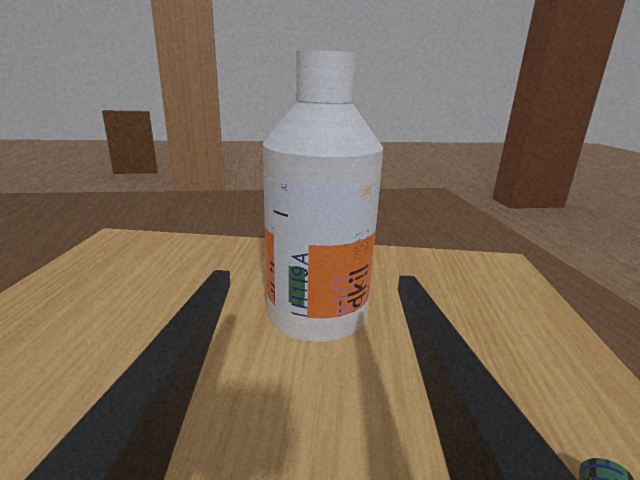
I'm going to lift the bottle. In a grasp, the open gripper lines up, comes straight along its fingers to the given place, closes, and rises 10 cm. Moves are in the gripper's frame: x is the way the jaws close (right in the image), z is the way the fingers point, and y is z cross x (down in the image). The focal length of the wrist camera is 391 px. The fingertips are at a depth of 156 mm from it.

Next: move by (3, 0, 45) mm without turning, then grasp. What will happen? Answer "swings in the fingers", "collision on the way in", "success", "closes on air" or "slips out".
slips out

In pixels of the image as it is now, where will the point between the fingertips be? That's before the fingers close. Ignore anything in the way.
(321, 235)

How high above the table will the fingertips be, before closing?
59 mm
